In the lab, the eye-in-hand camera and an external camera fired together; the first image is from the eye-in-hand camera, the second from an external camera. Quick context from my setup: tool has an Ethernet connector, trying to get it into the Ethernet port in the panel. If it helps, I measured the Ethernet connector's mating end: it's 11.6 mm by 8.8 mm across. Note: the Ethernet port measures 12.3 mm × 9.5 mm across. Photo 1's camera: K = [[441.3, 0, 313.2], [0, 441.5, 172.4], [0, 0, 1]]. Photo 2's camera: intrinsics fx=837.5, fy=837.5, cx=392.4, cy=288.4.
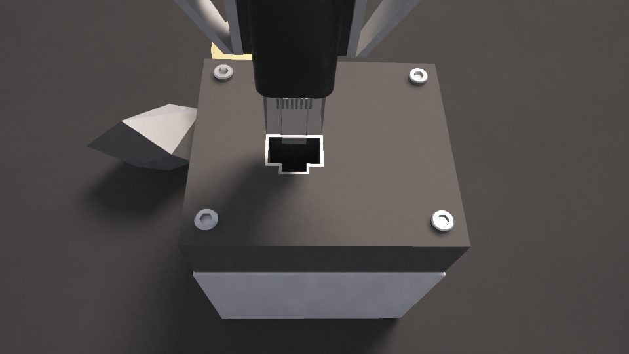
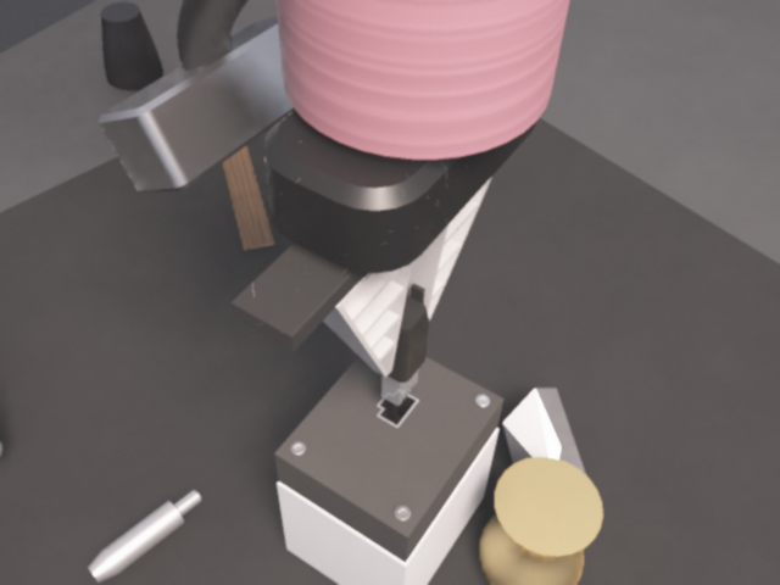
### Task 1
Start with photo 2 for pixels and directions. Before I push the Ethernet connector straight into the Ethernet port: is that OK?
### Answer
Yes. It's lined up and straight, so slide it straight in.
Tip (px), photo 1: [294, 122]
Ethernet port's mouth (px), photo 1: [294, 150]
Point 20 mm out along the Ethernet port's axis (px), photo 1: [294, 95]
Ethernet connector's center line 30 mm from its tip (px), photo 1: [295, 7]
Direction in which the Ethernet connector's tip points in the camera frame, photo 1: [-0.05, 0.49, 0.87]
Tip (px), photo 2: [399, 389]
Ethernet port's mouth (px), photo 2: [398, 408]
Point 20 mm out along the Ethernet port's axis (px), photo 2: [400, 373]
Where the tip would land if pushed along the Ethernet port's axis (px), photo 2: [398, 407]
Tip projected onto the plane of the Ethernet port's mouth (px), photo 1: [293, 149]
